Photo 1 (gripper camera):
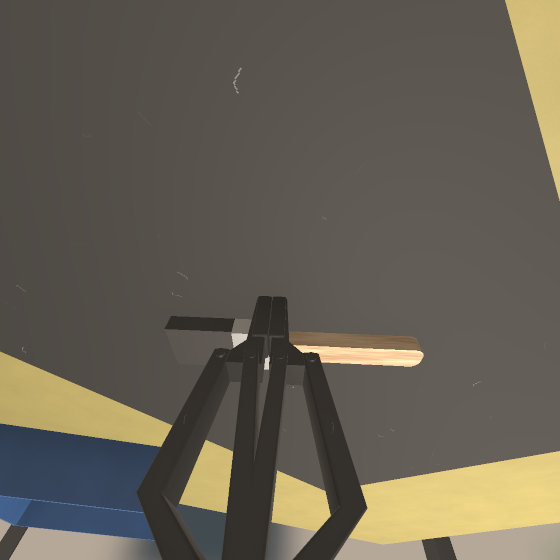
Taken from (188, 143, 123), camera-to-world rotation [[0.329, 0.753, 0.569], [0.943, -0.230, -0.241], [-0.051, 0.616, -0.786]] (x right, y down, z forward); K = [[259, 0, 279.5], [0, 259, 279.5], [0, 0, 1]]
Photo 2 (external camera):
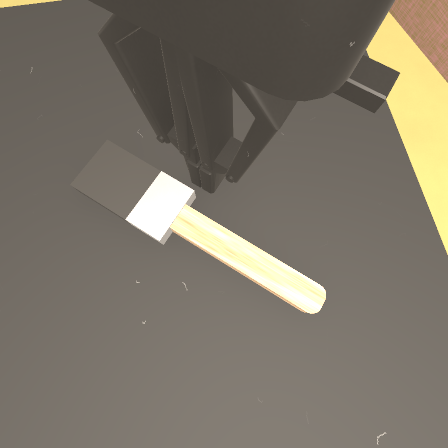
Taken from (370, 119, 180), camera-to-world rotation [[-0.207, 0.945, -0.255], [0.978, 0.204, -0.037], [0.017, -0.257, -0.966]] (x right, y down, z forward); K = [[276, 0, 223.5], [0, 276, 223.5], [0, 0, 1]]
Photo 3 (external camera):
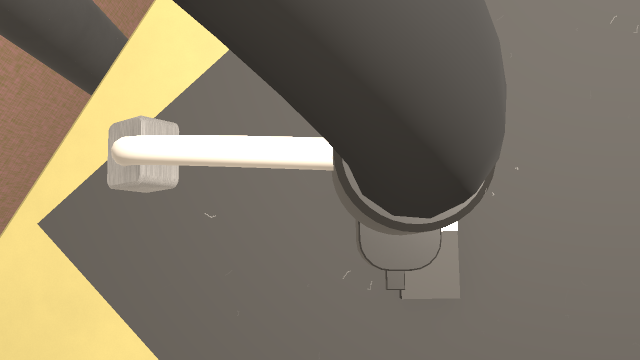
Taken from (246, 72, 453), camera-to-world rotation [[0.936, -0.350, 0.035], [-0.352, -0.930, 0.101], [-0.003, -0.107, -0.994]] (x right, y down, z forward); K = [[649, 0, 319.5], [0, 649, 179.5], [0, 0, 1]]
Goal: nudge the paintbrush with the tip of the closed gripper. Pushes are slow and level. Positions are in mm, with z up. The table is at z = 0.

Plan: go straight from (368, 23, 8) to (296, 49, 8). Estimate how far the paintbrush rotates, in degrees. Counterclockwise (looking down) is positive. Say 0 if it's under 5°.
-27
